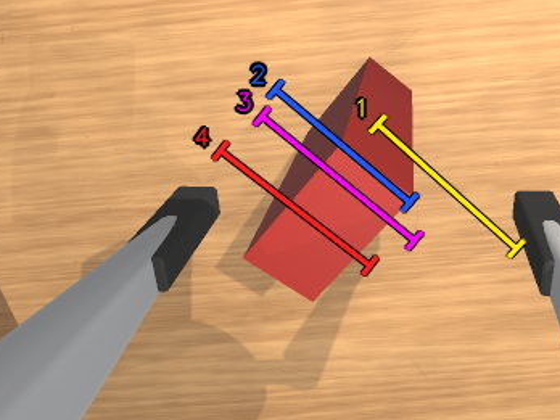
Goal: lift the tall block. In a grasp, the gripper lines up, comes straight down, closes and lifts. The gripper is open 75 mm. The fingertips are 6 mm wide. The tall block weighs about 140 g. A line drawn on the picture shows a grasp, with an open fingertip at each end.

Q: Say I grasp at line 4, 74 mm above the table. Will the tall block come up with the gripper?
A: Yes.
